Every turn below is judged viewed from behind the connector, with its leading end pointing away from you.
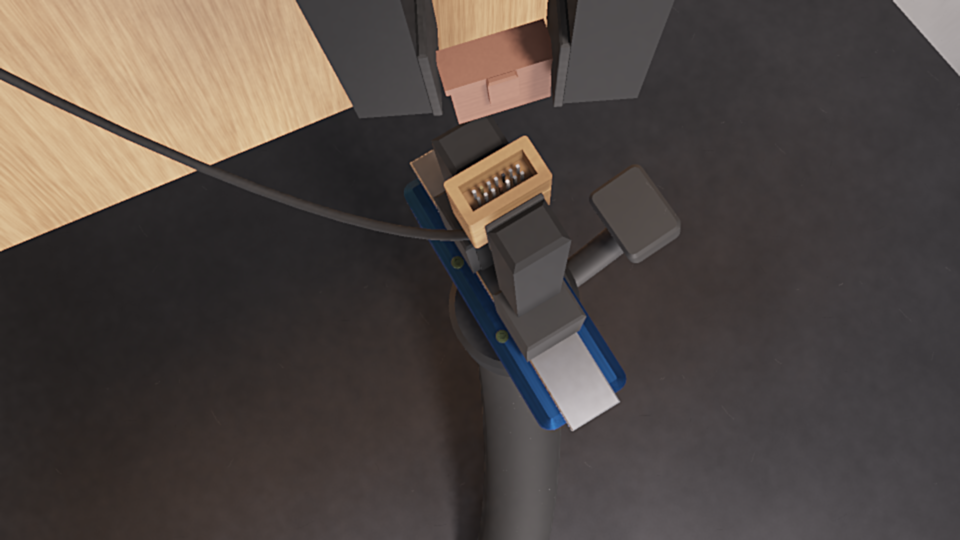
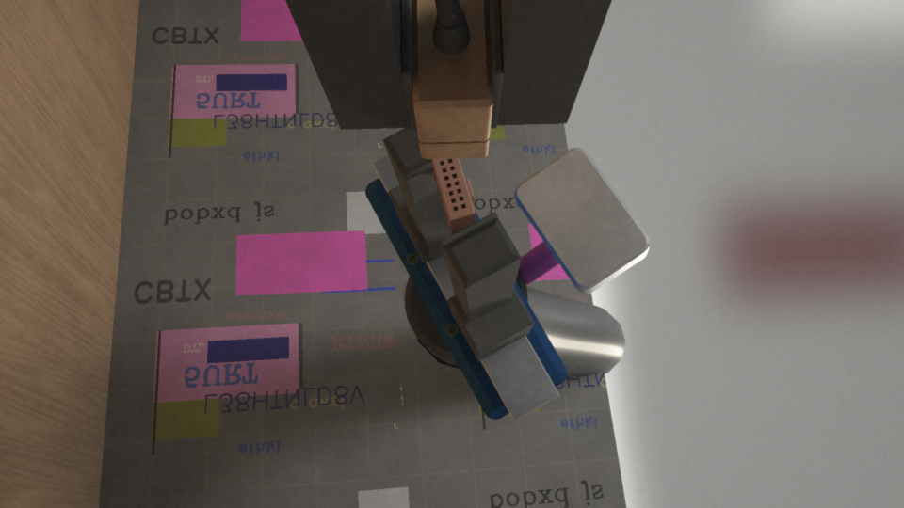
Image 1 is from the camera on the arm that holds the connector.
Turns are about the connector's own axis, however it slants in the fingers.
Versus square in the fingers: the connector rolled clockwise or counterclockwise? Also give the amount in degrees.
13° counterclockwise
